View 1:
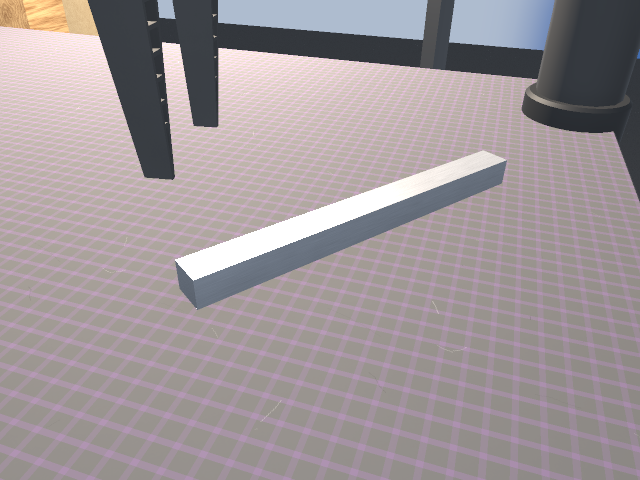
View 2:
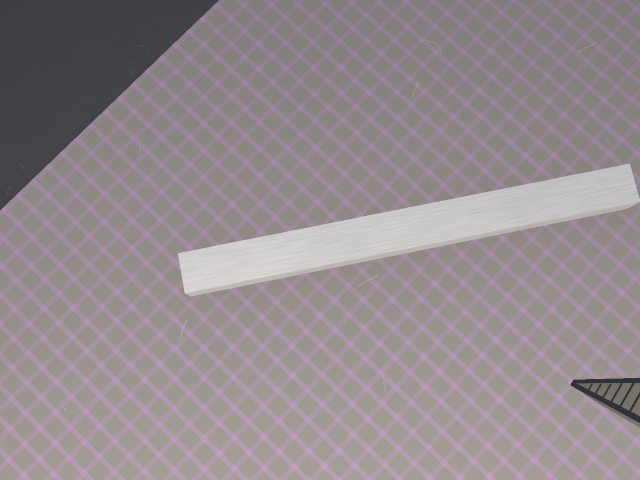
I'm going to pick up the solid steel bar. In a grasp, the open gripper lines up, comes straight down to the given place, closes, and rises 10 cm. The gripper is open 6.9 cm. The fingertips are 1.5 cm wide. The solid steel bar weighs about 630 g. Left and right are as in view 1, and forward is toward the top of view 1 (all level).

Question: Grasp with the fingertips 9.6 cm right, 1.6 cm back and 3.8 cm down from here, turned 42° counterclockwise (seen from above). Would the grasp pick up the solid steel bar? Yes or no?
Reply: Yes
